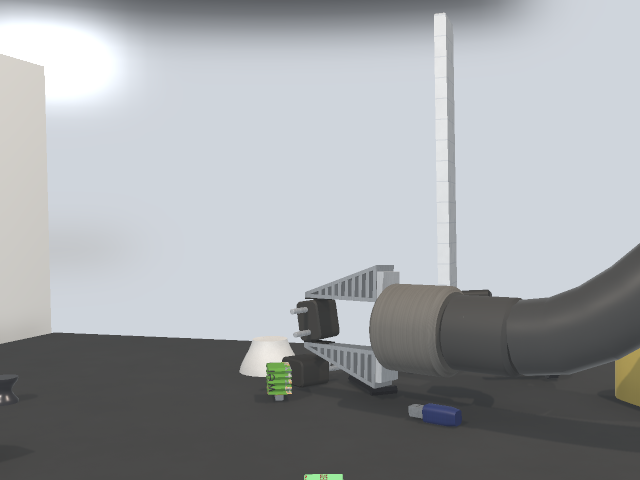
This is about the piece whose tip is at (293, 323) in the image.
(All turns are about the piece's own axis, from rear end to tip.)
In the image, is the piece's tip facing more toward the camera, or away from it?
toward
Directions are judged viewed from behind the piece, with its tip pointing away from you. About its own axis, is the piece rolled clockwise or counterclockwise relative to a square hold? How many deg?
8.8 degrees clockwise
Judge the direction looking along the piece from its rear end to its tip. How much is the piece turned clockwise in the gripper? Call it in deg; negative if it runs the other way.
8.8
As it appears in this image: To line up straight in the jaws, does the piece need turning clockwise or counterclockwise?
clockwise
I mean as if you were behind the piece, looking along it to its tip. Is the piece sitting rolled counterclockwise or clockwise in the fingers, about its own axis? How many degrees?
8.8 degrees clockwise
